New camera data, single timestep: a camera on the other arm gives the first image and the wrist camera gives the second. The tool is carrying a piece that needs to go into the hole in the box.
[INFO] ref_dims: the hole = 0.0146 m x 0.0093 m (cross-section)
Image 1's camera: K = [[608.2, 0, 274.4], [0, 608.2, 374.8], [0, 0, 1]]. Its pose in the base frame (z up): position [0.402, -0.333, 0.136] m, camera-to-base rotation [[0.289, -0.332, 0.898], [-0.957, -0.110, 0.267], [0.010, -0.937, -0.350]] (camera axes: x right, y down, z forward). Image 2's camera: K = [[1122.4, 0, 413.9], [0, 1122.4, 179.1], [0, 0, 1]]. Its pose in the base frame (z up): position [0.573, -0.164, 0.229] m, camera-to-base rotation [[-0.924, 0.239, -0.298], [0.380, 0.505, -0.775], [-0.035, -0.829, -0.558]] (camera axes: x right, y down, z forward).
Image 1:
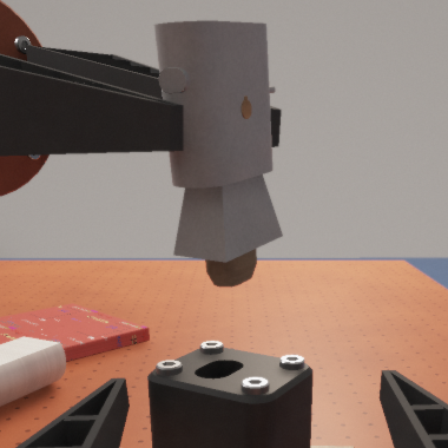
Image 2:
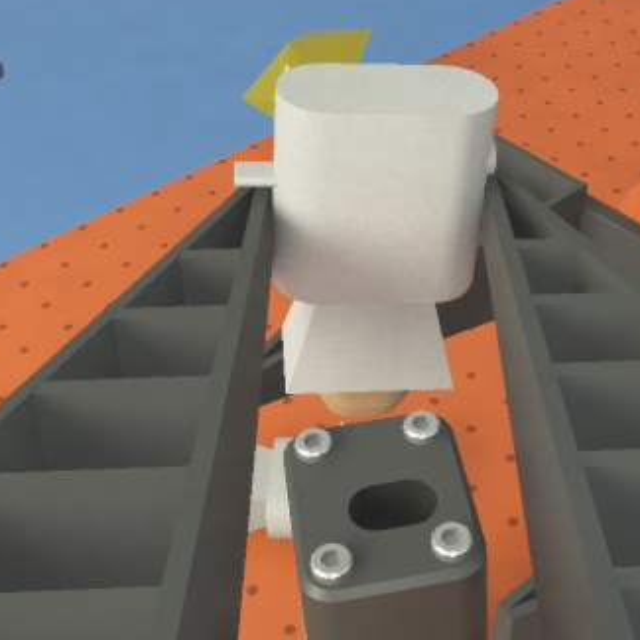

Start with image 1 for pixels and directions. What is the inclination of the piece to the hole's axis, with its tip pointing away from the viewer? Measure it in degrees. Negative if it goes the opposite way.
6

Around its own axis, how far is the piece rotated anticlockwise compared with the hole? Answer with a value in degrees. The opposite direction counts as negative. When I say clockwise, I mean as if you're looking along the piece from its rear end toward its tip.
-3

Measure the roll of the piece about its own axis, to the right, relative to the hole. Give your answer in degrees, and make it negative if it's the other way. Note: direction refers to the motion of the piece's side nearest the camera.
-3

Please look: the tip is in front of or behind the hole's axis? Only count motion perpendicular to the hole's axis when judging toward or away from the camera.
behind

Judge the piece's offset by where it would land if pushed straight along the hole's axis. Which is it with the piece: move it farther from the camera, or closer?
Move it closer to the camera, 1.5 mm.

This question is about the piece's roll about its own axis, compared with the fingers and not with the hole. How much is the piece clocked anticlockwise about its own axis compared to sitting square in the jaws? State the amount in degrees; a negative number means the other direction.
5

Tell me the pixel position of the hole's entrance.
(219, 368)

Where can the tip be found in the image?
(233, 279)

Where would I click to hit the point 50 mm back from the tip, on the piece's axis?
(214, 43)

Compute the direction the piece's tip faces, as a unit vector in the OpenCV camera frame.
[0.04, 0.89, 0.45]

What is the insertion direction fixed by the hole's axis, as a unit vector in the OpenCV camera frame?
[-0.01, 0.94, 0.35]

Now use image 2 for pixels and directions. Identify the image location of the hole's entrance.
(392, 504)

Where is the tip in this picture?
(362, 399)

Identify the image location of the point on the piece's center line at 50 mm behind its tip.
(386, 111)

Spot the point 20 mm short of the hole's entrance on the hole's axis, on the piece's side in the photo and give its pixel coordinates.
(386, 416)

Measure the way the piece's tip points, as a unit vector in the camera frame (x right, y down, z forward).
[-0.09, 0.84, 0.53]

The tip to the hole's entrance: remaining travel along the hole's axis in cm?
2.22 cm

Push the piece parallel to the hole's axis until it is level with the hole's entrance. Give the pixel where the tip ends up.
(370, 497)

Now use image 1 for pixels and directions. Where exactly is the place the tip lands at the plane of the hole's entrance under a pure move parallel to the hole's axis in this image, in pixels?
(234, 366)

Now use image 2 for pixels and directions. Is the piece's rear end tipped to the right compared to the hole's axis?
yes

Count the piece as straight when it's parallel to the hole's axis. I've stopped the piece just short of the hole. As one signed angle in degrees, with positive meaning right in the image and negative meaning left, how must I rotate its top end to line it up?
-7°
